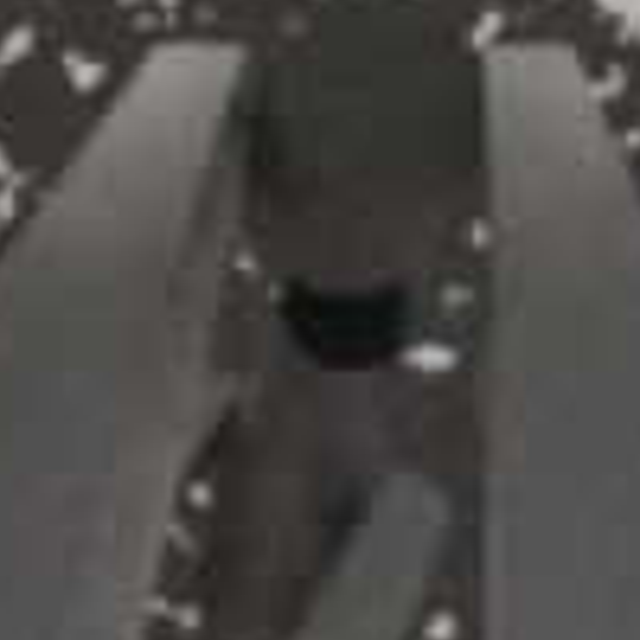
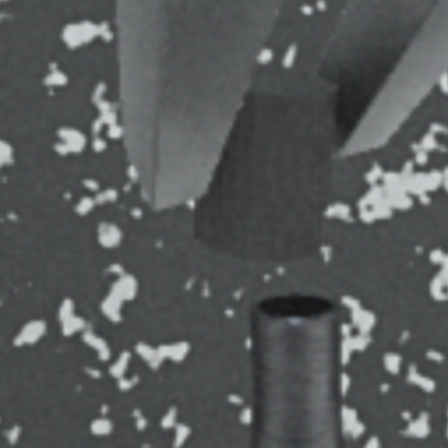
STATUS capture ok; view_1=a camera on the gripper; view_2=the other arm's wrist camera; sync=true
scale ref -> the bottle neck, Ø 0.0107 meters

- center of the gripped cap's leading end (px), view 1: [334, 198]
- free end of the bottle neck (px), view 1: [347, 311]
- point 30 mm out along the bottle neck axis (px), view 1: [413, 93]
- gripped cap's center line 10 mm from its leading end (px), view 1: [361, 142]
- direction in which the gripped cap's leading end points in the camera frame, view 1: [-0.24, 0.42, 0.88]
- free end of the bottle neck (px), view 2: [295, 306]
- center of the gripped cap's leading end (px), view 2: [258, 238]
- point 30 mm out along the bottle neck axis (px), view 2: [291, 26]
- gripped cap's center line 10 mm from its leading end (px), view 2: [265, 151]
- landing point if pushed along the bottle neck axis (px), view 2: [260, 295]
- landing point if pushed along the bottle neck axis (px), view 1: [322, 243]

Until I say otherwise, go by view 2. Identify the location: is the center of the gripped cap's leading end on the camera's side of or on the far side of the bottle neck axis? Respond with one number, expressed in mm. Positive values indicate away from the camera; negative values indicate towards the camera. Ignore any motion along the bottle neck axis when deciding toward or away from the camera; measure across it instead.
4.3

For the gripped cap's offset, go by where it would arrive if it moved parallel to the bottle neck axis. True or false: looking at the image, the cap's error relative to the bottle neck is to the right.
False

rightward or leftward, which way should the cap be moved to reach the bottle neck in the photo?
rightward

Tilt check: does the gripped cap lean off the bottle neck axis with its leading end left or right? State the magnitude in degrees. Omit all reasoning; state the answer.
5° left

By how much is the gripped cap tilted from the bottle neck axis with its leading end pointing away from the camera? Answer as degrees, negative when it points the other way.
5

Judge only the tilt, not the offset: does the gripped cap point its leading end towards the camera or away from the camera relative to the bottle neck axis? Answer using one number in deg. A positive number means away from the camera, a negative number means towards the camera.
5

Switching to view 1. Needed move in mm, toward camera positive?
5.0 mm

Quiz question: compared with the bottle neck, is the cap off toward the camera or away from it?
Away from it
